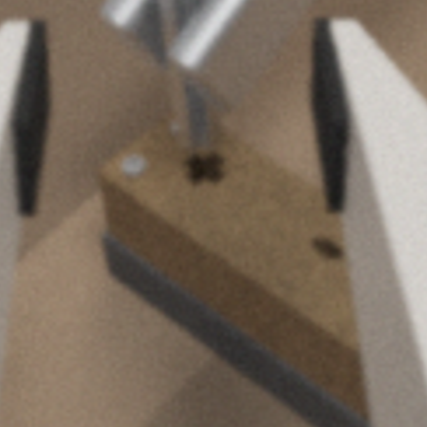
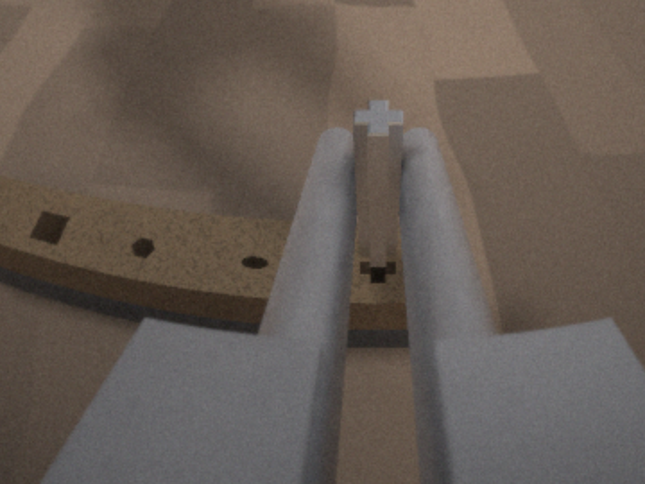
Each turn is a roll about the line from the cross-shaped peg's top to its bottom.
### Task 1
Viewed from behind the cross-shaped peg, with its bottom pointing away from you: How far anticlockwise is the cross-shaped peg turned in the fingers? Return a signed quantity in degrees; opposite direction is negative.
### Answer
0
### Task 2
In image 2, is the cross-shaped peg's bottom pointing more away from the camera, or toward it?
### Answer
Away
